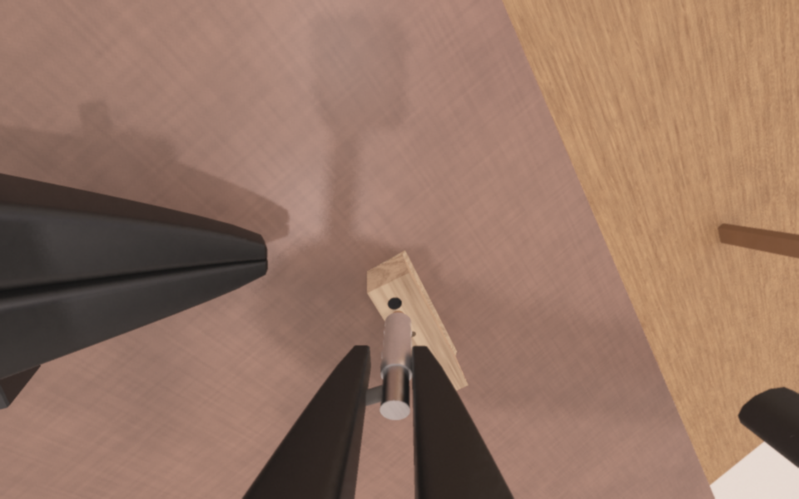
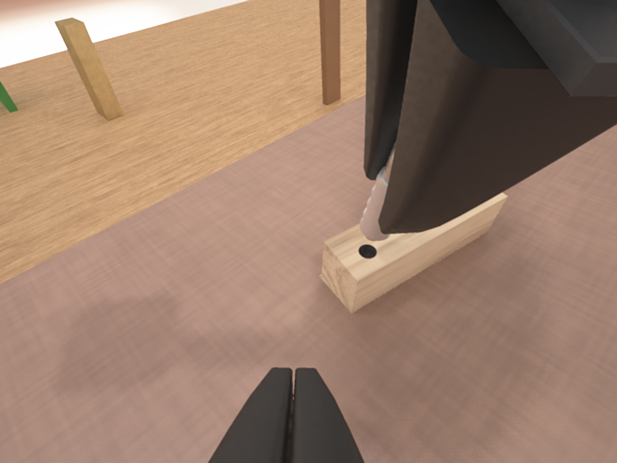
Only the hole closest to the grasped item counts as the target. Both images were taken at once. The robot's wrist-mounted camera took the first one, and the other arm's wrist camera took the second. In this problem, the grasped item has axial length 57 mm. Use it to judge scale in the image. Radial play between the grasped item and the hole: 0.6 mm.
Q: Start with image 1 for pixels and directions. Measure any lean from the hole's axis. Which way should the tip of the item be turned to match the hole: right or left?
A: Left
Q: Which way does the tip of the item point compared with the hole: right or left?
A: Right
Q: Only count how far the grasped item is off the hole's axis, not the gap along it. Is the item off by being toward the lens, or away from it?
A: Away from the lens, 1.1 mm.
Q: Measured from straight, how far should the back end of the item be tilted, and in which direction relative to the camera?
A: 3°, toward the camera
